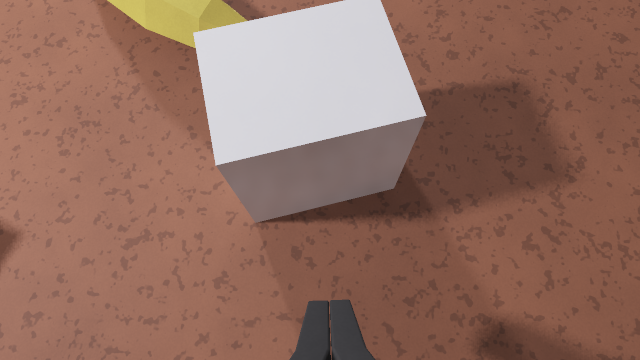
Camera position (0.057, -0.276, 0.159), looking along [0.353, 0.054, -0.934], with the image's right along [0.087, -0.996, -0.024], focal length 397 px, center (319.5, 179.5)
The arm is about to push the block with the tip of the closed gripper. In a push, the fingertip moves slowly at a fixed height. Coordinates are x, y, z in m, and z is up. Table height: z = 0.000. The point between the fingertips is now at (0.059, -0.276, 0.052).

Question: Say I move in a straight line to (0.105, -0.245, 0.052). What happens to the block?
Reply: It slides, and turns clockwise by about 15° (seen from above).
